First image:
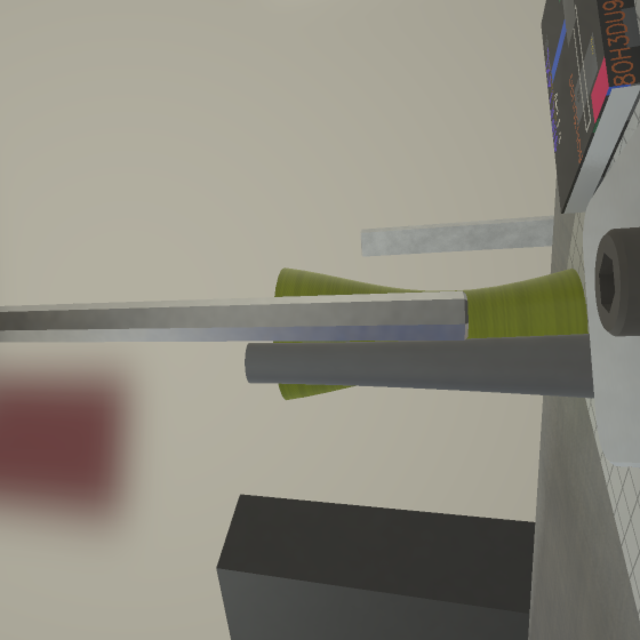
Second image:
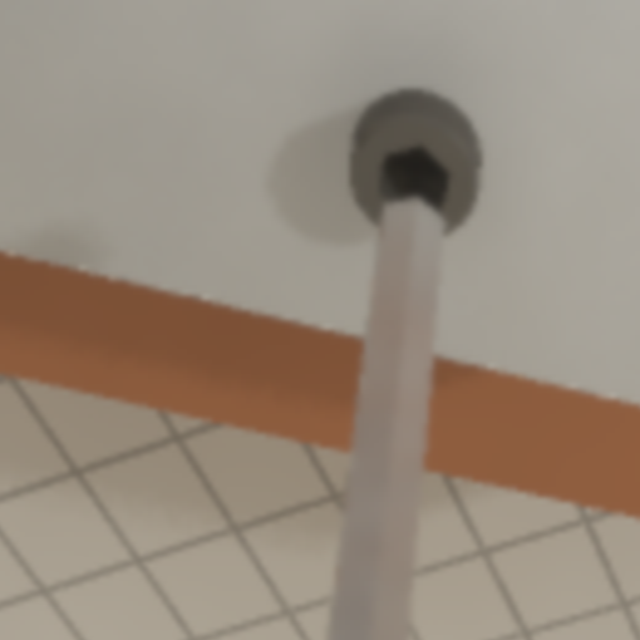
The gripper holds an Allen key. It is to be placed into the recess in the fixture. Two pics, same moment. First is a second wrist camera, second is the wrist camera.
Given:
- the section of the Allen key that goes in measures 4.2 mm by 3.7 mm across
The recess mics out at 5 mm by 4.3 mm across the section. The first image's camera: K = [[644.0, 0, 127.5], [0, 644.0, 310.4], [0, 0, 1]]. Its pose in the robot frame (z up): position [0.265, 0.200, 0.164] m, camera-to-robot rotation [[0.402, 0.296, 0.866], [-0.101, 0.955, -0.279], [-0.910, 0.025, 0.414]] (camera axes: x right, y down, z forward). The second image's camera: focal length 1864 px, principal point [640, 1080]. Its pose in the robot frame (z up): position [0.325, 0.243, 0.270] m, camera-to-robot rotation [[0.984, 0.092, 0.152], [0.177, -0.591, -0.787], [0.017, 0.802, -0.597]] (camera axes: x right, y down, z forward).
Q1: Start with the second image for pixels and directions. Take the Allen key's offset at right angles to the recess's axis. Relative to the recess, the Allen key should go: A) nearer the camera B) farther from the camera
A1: B
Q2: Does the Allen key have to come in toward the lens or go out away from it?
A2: out
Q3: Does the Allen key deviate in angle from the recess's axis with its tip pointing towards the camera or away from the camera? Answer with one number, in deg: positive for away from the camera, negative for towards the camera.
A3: 0
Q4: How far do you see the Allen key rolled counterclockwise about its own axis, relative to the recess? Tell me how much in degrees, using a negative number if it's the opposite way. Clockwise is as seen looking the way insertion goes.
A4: -1
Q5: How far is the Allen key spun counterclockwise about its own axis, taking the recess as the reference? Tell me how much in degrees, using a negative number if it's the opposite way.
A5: -1
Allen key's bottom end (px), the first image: [467, 315]
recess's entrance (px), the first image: [606, 282]
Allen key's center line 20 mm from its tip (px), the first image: [234, 319]
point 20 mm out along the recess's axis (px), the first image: [340, 292]
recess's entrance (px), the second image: [413, 182]
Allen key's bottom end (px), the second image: [411, 228]
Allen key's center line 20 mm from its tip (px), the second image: [390, 424]
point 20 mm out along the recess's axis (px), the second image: [394, 359]
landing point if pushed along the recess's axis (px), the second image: [420, 146]
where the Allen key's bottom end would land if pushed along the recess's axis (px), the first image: [609, 312]
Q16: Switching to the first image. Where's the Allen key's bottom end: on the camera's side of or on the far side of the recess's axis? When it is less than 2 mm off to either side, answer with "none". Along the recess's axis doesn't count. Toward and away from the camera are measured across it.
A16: none
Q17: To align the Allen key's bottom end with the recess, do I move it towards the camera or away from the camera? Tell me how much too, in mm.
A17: 0.5 mm away
